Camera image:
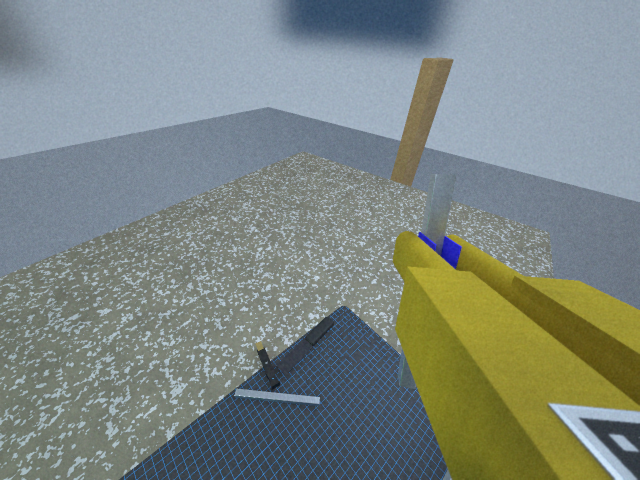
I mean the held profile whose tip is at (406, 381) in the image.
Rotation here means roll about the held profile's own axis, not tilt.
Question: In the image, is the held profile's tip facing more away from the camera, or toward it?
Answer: Away
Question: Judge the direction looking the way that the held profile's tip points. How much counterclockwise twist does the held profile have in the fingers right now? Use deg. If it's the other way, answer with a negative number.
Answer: -8
